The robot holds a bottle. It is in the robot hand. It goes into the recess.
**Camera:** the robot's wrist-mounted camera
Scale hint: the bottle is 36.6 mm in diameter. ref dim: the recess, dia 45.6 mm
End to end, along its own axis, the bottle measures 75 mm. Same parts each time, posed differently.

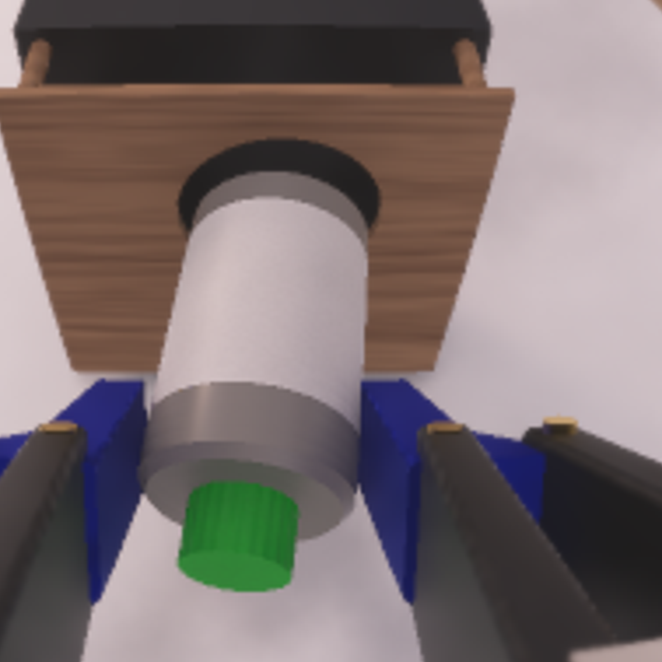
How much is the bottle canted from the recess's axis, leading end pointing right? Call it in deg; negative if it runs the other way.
+7

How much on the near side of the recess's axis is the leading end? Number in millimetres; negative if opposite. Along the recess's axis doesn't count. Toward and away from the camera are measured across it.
+5.1

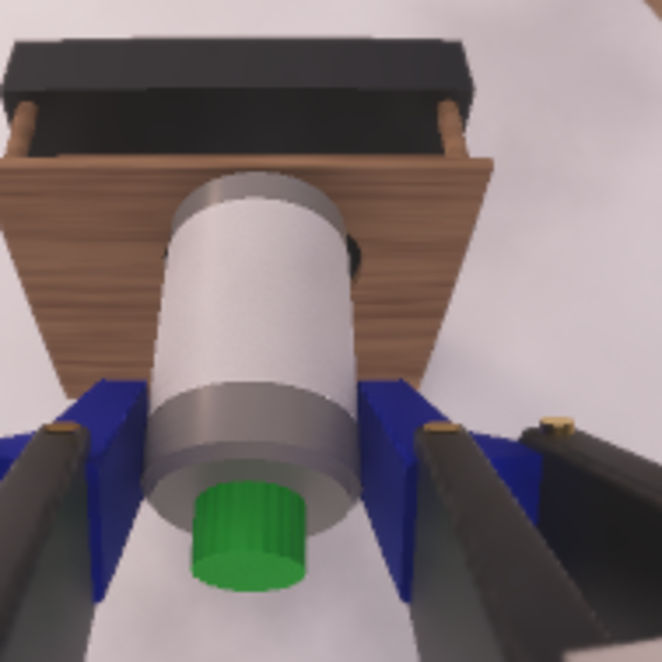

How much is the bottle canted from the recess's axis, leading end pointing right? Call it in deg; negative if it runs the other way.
+1

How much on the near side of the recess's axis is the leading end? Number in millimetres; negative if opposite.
+16.8

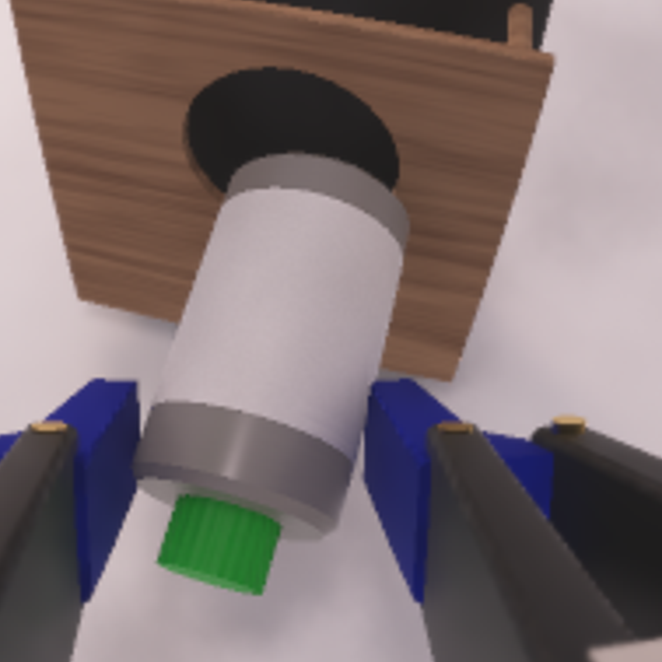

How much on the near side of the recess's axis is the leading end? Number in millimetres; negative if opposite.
-1.5

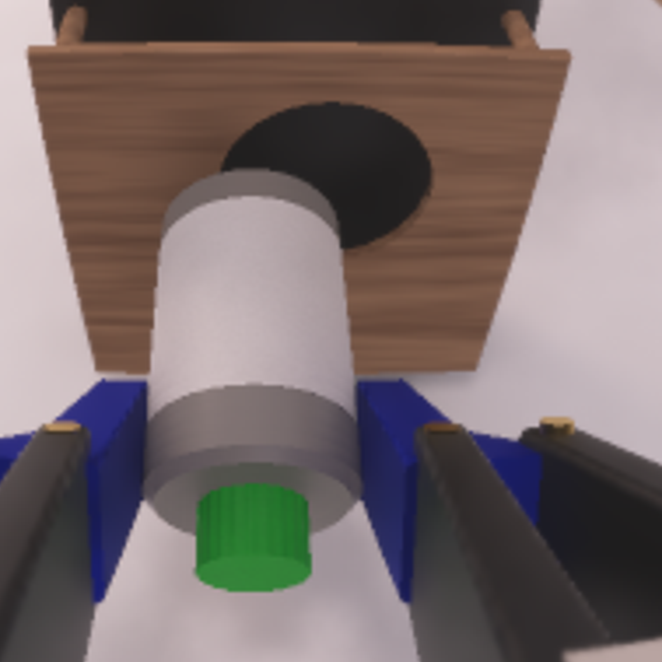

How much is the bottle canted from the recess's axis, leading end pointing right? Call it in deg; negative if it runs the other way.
0

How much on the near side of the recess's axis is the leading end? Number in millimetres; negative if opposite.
-4.3

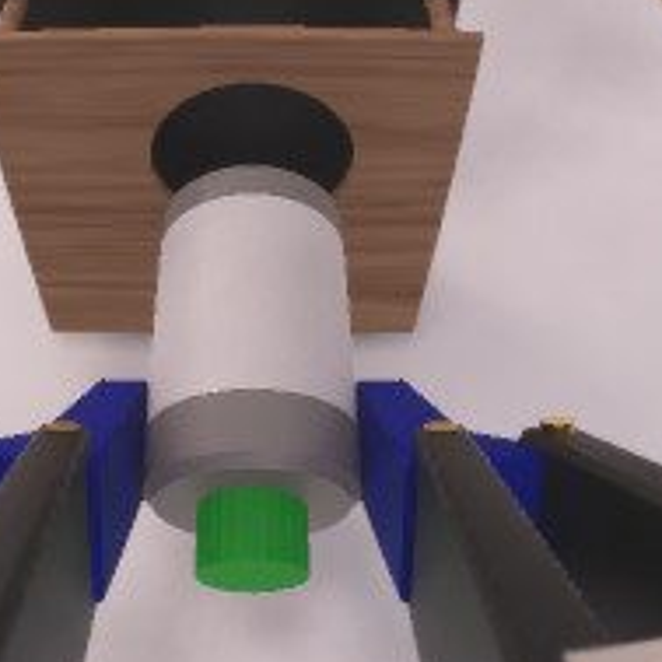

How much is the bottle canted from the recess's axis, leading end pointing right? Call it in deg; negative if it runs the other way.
0

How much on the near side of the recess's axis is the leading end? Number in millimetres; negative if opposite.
0.0

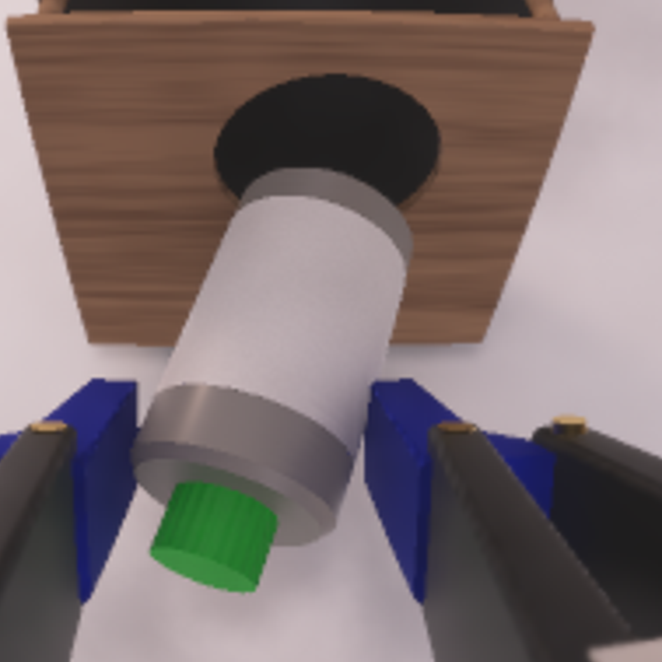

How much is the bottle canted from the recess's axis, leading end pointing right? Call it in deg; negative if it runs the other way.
+18

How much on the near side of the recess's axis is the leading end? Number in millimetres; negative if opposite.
-12.7

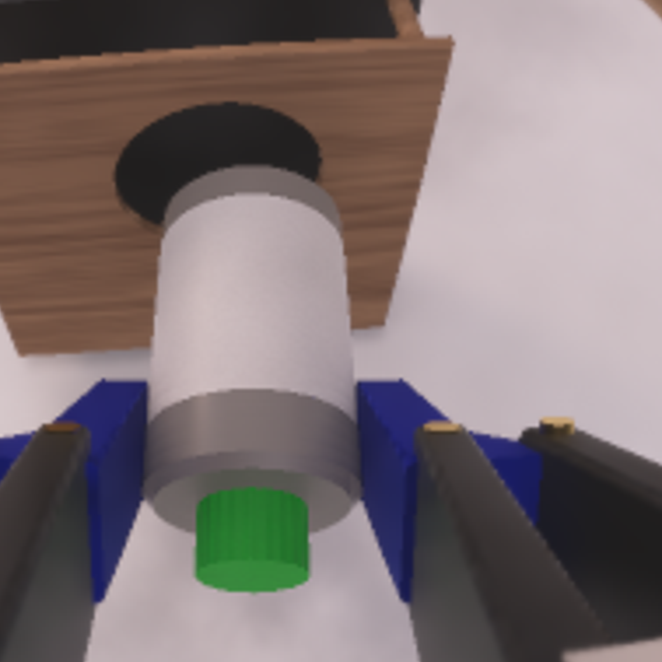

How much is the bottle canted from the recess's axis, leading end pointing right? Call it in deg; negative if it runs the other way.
+6

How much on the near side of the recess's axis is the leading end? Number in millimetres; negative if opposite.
-1.1

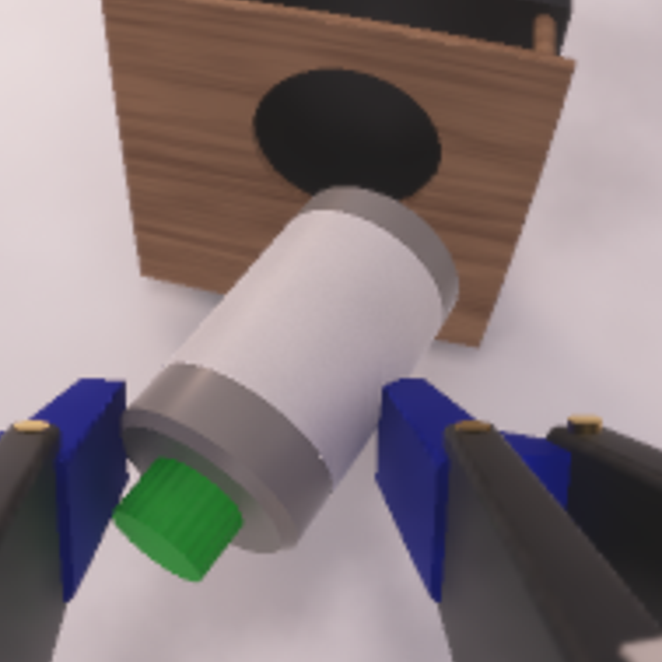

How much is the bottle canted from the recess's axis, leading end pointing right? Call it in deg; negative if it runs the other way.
+19

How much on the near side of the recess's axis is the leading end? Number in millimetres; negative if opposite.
+4.3
